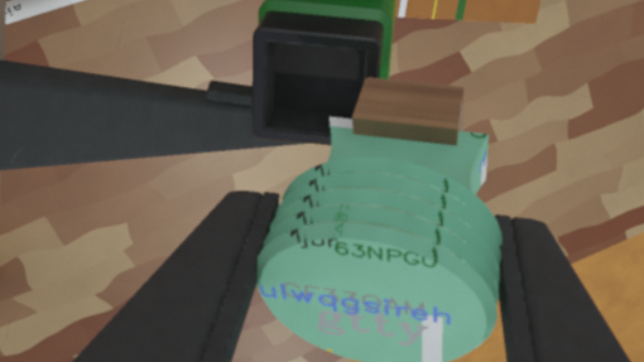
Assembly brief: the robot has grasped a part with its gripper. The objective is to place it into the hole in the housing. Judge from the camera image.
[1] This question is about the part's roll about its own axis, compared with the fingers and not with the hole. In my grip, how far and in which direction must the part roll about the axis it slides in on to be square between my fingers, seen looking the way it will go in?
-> 5.6° clockwise

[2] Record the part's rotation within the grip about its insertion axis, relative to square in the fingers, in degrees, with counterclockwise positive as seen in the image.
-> +5.6°

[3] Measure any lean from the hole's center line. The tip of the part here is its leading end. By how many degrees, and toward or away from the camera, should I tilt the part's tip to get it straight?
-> 14.1 degrees, away from the camera.

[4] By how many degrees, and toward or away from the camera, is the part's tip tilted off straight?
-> 14.1 degrees, toward the camera.

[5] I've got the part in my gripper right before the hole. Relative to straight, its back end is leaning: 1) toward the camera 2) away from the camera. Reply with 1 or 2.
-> 2

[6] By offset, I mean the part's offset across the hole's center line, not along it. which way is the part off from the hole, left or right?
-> right

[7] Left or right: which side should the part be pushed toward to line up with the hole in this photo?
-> left

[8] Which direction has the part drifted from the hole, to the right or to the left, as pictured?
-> It has drifted to the right.

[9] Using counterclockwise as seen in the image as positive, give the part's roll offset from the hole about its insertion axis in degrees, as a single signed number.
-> 4.8

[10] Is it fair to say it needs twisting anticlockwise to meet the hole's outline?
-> No

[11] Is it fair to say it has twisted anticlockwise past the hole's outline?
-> Yes

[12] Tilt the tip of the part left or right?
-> Left

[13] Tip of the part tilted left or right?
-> Right

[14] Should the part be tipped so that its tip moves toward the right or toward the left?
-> Its tip should move toward the left.
